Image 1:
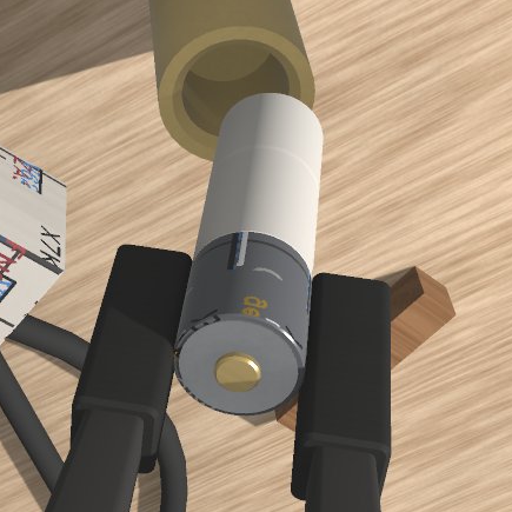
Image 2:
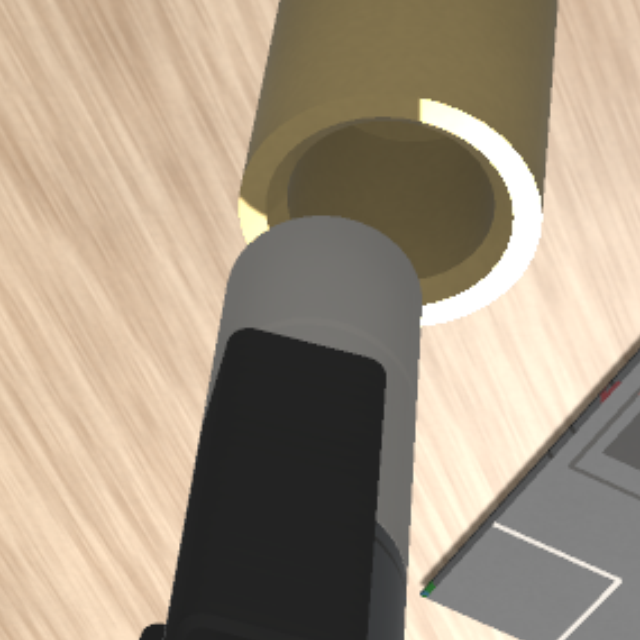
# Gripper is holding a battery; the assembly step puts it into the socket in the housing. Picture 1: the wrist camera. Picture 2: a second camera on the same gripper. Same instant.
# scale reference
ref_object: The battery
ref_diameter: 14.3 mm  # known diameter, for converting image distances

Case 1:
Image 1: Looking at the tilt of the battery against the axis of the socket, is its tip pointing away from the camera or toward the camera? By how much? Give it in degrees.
3.1° away
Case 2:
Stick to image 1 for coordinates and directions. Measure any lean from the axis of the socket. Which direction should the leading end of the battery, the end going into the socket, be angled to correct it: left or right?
left
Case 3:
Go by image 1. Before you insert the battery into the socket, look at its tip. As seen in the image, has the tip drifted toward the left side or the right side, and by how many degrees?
The right side, 10.3 degrees
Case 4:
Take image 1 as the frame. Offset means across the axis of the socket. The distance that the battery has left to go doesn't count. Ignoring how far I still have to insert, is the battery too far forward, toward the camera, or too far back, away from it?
It's too far back.
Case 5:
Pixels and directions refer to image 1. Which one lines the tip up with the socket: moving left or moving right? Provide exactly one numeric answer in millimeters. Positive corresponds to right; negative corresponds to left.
-4
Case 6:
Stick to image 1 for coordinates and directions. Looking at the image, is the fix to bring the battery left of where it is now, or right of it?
The fix is to bring it left.
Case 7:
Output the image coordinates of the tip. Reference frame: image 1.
(271, 136)
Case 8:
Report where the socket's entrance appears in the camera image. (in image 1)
(236, 97)
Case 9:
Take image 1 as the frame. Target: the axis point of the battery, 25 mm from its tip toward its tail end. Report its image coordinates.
(256, 238)
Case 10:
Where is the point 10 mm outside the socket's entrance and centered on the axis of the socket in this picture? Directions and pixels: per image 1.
(243, 133)
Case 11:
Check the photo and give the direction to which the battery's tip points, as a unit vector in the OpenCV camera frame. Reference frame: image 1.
[0.18, -0.55, 0.81]
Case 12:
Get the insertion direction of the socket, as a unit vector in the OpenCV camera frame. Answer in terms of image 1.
[-0.01, -0.57, 0.82]
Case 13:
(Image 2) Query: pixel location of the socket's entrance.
(388, 215)
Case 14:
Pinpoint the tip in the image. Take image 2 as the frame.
(323, 298)
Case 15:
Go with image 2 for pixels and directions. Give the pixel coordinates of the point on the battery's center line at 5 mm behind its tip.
(319, 333)
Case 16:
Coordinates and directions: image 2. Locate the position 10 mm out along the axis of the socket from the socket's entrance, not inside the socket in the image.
(375, 305)
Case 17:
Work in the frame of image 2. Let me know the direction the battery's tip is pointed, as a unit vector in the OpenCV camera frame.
[0.18, -0.55, 0.81]
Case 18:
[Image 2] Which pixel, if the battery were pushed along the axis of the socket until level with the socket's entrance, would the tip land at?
(331, 251)
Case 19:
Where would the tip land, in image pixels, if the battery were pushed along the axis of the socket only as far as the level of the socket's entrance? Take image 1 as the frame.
(266, 117)
